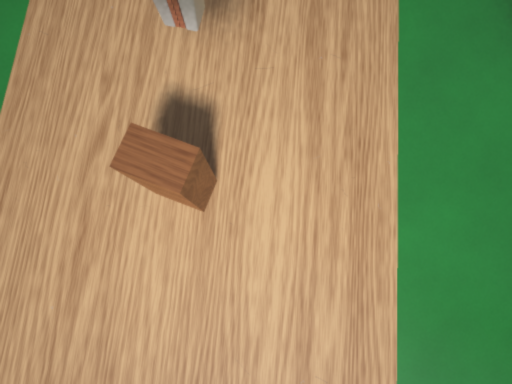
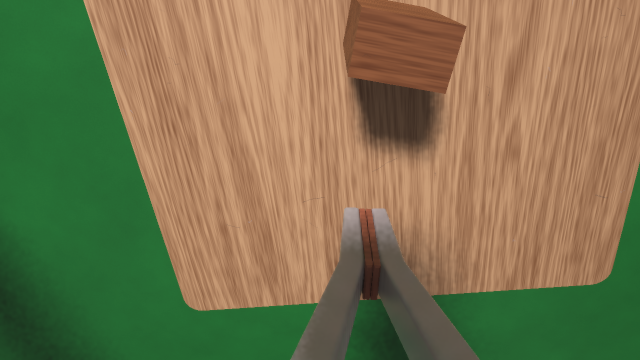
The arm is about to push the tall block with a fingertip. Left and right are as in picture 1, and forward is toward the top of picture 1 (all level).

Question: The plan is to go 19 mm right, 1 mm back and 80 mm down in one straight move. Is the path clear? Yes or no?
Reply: Yes
